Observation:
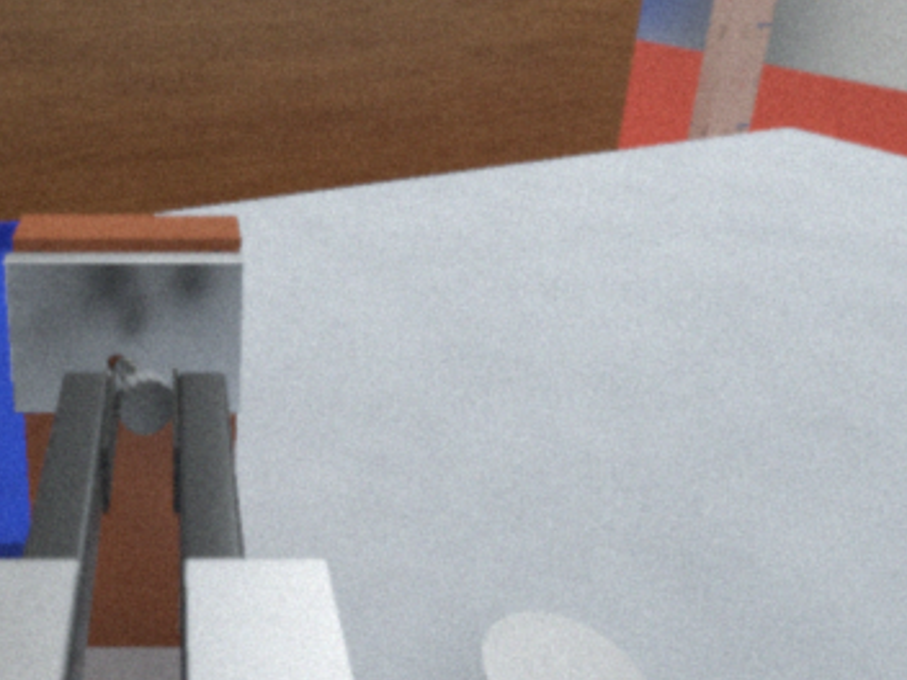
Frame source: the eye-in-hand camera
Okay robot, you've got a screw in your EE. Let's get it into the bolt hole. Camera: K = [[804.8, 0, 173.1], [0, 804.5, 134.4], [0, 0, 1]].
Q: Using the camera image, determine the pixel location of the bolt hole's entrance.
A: [117, 365]
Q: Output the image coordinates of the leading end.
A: [126, 366]
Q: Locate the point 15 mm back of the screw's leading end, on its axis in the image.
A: [140, 392]
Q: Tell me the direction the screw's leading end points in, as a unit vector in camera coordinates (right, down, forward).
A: [-0.26, -0.10, 0.96]
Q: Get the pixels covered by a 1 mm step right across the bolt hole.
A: 4.2
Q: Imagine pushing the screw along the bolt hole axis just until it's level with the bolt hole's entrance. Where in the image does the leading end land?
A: [127, 350]
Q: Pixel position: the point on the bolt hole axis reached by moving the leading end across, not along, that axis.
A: [115, 381]
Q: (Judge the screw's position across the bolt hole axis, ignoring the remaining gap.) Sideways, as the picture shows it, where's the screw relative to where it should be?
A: Too far right
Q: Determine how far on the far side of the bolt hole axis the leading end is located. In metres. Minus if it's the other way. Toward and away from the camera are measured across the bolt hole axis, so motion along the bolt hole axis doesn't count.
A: -0.0044
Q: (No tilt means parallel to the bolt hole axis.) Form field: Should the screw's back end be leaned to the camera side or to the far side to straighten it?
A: The back end should be leaned 12.3° to the far side.
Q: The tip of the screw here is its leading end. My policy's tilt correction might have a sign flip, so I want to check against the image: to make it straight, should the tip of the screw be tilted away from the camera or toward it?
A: The tip should be tilted toward the camera.
